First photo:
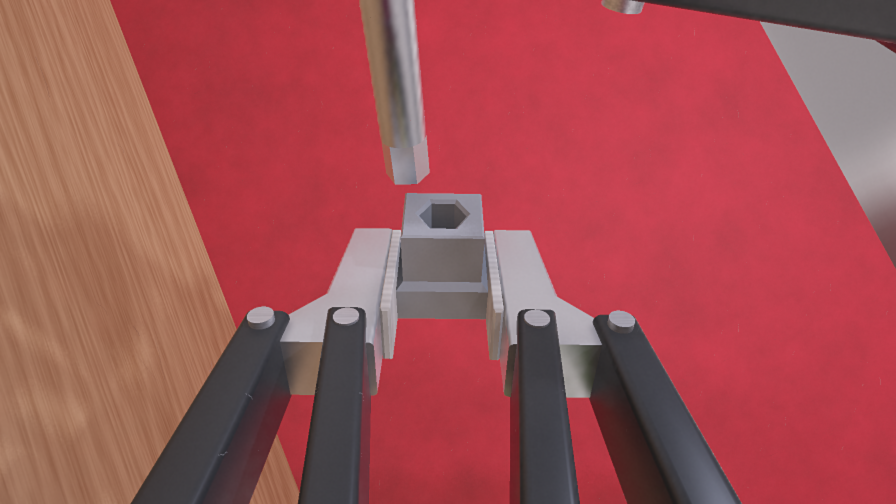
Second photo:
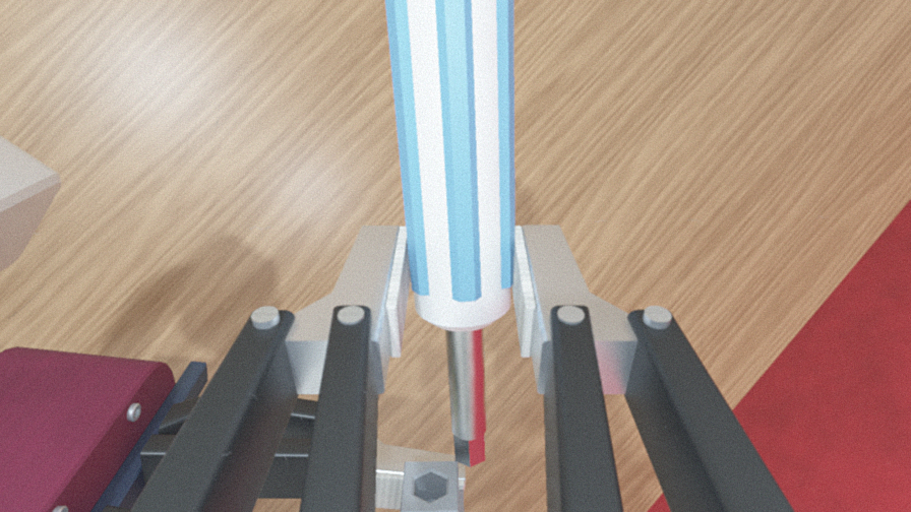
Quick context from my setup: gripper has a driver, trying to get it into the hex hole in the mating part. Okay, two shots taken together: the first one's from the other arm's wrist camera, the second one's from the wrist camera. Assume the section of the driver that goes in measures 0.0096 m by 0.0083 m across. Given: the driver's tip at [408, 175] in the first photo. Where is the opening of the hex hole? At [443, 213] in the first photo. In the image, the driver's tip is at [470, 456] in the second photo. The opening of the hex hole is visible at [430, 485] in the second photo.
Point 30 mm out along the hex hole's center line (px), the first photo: [444, 73]
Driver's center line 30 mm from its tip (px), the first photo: [391, 39]
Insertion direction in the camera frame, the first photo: [-0.02, 0.75, 0.66]
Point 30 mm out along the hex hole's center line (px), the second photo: [426, 399]
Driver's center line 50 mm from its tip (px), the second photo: [462, 297]
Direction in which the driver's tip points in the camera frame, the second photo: [0.05, 0.91, 0.40]
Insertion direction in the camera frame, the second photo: [0.01, 0.89, 0.46]
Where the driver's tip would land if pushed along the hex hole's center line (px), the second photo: [470, 461]
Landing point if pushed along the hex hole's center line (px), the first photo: [408, 183]
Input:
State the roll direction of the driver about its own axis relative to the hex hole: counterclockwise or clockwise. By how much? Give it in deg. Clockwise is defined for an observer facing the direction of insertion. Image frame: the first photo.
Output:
Clockwise, 2.4 deg
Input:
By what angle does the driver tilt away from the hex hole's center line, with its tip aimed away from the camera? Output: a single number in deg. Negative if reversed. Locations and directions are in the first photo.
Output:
2.2
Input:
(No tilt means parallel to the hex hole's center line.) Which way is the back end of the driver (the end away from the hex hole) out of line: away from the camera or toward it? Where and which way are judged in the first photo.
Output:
Toward it
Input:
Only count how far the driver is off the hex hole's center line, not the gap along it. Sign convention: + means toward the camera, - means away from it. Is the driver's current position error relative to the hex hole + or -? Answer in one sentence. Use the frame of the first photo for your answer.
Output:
The error is -.
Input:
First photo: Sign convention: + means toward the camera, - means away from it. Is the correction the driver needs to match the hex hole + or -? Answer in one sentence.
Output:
The correction is +.
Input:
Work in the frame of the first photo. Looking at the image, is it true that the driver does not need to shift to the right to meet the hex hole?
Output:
No
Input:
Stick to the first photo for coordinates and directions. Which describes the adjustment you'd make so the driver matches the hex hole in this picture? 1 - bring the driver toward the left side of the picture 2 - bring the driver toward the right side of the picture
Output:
2
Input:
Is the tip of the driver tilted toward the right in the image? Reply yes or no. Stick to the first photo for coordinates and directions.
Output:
yes
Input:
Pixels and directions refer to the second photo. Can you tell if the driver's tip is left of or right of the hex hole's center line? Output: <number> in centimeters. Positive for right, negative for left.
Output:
1.1
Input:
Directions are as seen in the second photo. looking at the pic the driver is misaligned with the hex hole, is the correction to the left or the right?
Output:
to the left
